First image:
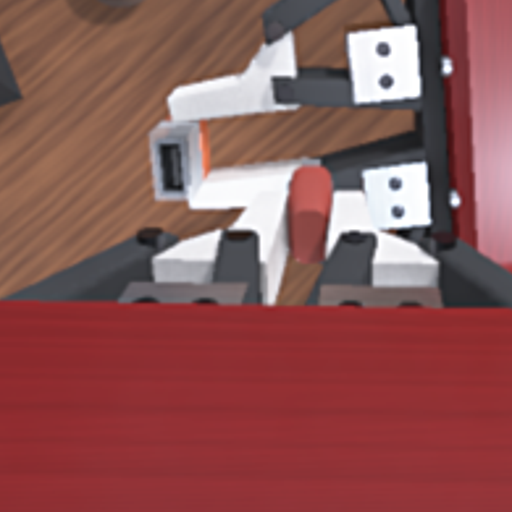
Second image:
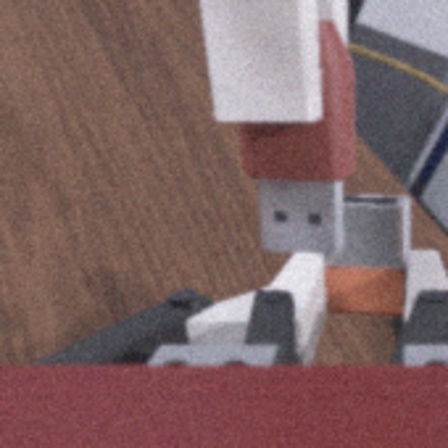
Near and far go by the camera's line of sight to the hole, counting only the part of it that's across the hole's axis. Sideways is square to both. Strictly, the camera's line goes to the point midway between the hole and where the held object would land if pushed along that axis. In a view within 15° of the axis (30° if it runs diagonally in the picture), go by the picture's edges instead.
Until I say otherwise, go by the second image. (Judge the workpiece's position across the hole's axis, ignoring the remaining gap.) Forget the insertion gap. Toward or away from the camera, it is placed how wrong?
Too much toward the camera
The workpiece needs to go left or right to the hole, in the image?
Right
